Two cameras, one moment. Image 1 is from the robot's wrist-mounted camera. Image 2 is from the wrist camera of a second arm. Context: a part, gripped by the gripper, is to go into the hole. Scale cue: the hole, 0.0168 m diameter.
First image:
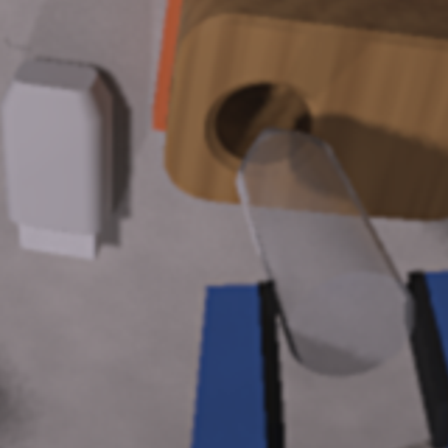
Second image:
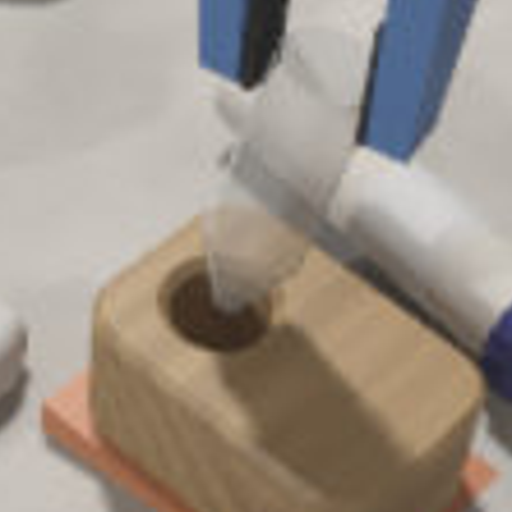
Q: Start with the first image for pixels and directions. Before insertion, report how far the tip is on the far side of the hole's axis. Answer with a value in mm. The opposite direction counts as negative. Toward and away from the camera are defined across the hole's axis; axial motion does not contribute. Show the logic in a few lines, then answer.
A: The first image: tip at (271, 137), hole at (264, 130)
The second image: tip at (227, 302), hole at (221, 303)
Let g be the gap along the axis, d the offset away from the first image's camera, and s the offset to the right in the first image
s ≈ 1.1 mm
In the first image it looks 1.3 mm out along the axis: 0.56 g + 0.83 d - 0.01 s = 1.3
In the second image it looks 0.3 mm out along the axis: 0.63 g - 0.71 d - 0.32 s = 0.3
Solving: g = 1.6 mm, d = 0.5 mm
=> 0.5
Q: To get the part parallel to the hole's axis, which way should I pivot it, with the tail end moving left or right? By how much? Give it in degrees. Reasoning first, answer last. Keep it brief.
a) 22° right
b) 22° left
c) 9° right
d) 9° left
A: Tip at (271, 137)
50 mm back along its center line: (346, 313)
If it were straight, that would be at (288, 359)
The difference has a component of 60.4 px right
At about 8.09 px/mm, that's 60.4 / 8.09 = 7.5 mm
Its tail end leans asin(7.5 / 50) = 9° that way, so its tip points left
=> d
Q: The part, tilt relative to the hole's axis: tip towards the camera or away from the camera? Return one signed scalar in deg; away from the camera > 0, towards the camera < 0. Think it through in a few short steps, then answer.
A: Tip at (271, 137)
50 mm back along its center line: (346, 313)
If it were straight, that would be at (288, 359)
The difference has a component of 35.3 px towards the camera
At about 5.42 px/mm, that's 35.3 / 5.42 = 6.5 mm
Its tail end leans asin(6.5 / 50) = 7° that way, so its tip points away from the camera
=> 7
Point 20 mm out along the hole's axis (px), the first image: (268, 204)
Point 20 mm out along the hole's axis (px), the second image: (232, 220)
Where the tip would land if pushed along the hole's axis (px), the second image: (226, 308)
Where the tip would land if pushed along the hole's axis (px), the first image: (270, 132)
